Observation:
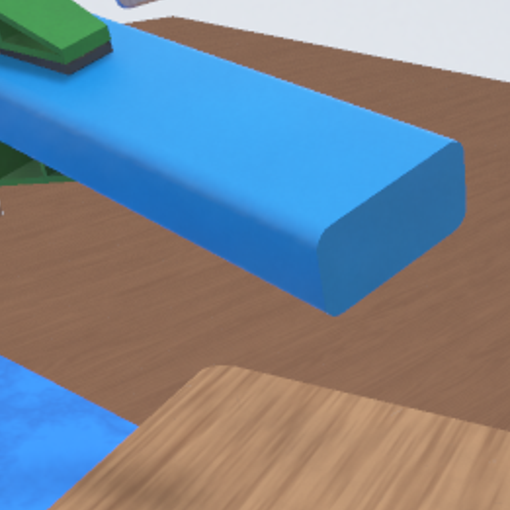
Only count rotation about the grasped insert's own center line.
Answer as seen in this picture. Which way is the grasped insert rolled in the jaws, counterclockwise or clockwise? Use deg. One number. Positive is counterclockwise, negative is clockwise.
1
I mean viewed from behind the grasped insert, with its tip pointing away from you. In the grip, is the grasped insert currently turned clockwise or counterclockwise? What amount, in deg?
1 deg clockwise
